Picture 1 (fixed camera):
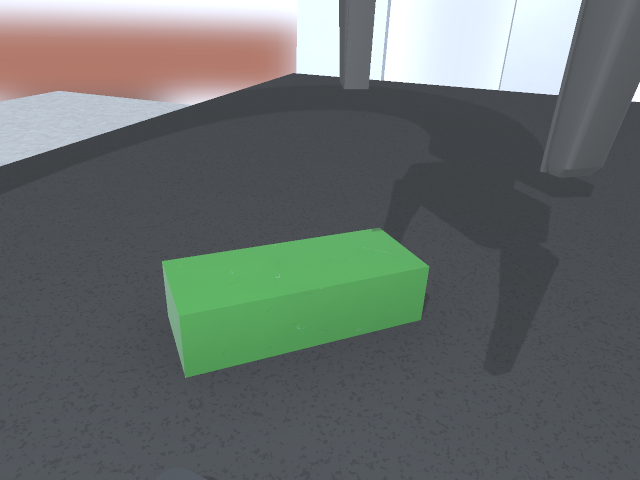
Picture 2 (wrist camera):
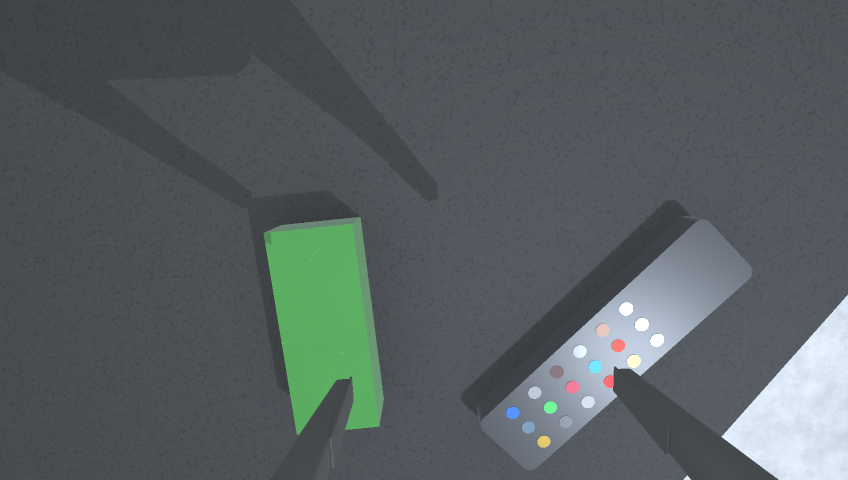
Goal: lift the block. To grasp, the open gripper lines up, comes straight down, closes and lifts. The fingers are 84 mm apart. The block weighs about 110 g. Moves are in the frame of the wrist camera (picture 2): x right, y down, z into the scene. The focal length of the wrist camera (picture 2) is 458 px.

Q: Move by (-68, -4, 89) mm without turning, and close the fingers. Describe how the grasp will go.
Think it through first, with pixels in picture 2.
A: Open fingertips: (247, 324) and (409, 318)
Their height above the table: 15 mm
Way in: clear.
The fingers overlap it by 13 mm from their tips.
Width at the pads: 42 mm
Once gripped, the pads press on it head-on.
Weight: about 110 g
Center of mass: (329, 323), 2 mm horizontally from the middle of where it's gripped
The pads can hold that.
Answer: It's held firmly, and lifts cleanly.

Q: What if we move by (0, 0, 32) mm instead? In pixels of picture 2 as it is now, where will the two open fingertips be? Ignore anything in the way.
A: (365, 361) and (579, 353)
